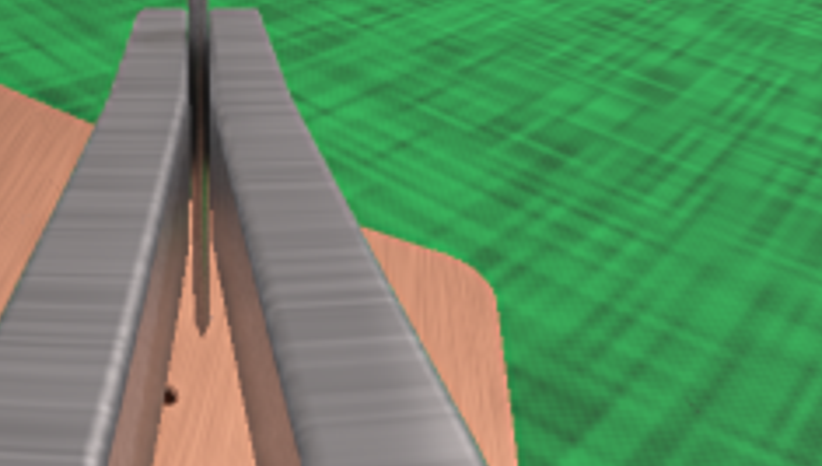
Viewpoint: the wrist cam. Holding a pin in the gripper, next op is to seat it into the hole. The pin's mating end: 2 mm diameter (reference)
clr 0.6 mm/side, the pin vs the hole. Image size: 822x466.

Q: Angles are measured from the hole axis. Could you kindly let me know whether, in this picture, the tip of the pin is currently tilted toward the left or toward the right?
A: The tip is tilted toward the right.
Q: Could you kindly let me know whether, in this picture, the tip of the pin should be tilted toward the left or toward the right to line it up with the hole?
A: The tip should be tilted toward the left.
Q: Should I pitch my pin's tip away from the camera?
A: No.
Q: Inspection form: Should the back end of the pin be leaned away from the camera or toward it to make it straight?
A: The back end should be leaned 8° away from the camera.
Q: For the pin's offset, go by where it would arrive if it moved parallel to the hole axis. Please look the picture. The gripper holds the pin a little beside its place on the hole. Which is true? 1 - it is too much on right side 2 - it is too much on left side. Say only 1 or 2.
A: 1
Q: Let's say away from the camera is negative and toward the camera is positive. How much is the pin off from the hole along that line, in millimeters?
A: -2.0 mm
